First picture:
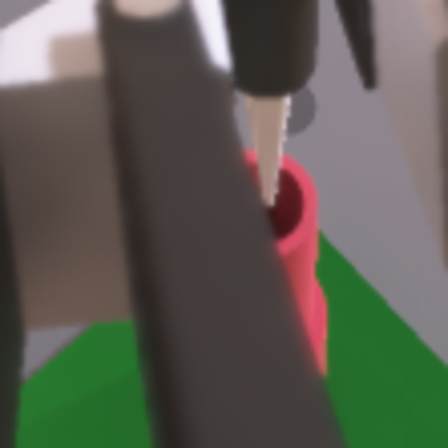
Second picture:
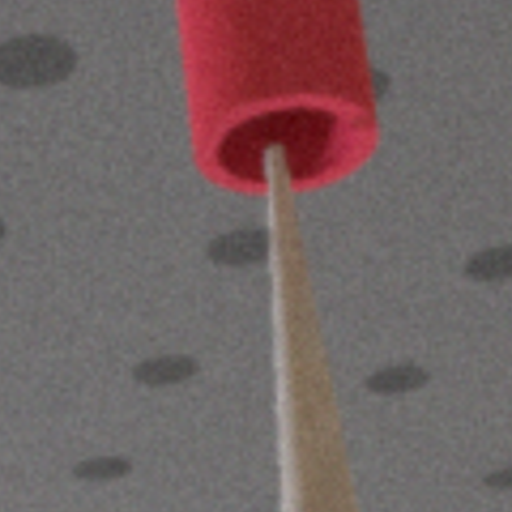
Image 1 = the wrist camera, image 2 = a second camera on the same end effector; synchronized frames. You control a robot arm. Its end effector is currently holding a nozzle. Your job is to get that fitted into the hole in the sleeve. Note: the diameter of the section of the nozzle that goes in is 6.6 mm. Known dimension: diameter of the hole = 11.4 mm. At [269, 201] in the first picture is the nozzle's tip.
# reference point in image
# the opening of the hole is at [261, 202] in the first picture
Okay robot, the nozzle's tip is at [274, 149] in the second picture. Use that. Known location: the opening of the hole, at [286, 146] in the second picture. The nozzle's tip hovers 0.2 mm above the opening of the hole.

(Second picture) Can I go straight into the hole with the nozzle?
Yes. It's lined up and straight, so guide it straight in.
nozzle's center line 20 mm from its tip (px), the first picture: [268, 131]
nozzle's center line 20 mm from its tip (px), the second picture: [303, 377]
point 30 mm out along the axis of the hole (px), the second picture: [331, 494]
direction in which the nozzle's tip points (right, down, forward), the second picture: [-0.10, -0.96, 0.28]
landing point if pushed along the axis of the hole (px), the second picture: [274, 148]
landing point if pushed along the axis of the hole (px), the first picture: [269, 201]
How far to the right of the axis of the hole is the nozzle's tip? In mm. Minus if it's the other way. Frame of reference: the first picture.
1.0
